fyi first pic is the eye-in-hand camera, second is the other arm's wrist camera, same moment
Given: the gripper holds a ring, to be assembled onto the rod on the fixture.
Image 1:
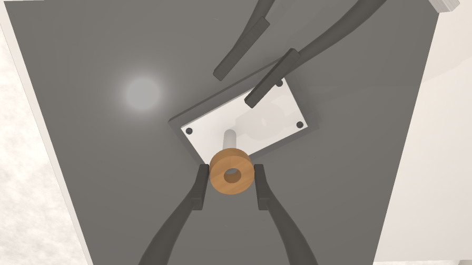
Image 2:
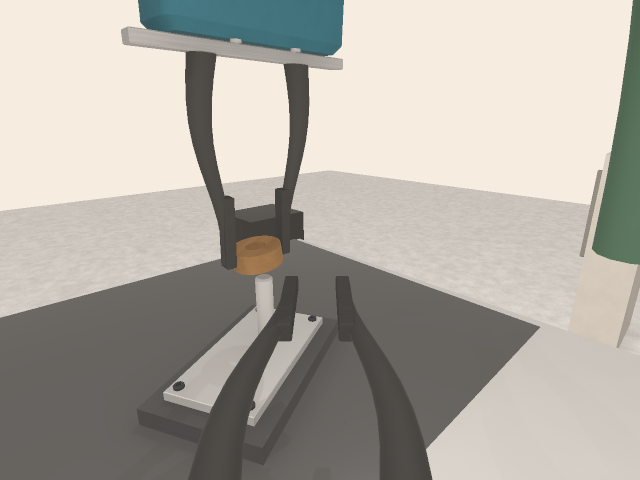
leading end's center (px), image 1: [230, 166]
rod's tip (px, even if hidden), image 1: [228, 157]
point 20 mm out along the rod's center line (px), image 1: [228, 172]
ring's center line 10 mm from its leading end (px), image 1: [232, 174]
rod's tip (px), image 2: [263, 276]
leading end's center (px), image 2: [258, 263]
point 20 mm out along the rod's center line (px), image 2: [262, 245]
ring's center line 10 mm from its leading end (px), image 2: [256, 248]
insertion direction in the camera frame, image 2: [0.00, 0.96, 0.29]
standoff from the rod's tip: 8.5 mm
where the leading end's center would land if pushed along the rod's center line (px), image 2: [259, 275]
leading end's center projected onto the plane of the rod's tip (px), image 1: [230, 160]
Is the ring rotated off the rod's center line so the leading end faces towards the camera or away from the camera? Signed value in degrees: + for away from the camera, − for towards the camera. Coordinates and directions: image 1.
1
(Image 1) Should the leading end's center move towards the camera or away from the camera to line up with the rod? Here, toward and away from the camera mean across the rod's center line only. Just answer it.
towards
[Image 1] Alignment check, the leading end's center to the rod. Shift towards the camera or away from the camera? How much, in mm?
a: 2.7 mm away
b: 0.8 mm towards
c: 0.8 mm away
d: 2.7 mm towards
d
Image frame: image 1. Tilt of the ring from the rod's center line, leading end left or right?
left
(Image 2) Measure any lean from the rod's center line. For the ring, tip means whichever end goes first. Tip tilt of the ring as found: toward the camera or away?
As found, the tip is tilted 5° away from the camera.
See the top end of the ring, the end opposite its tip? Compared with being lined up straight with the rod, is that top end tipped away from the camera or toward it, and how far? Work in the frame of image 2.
Toward the camera, 5 degrees.
